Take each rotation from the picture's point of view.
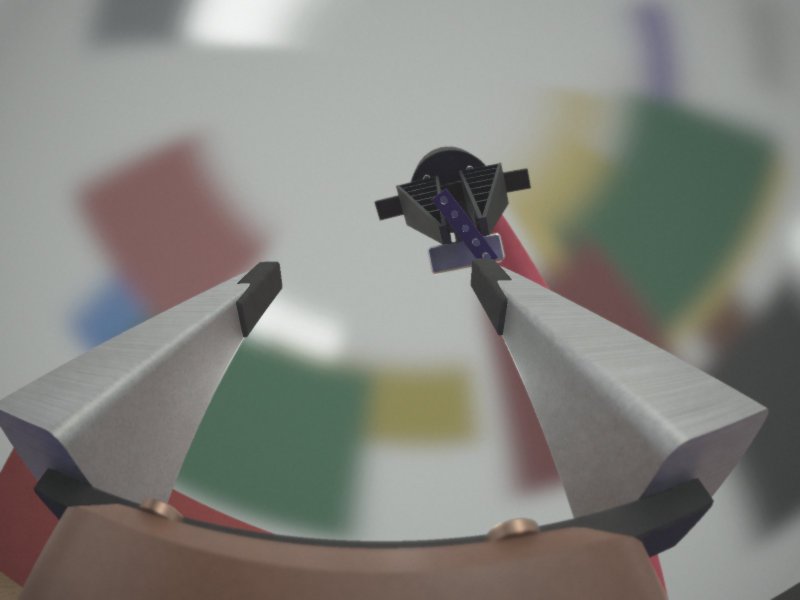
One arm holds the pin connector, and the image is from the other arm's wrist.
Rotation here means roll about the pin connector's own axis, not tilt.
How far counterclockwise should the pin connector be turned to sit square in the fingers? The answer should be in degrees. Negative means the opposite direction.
-25

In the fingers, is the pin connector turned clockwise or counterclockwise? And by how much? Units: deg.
counterclockwise, 25°
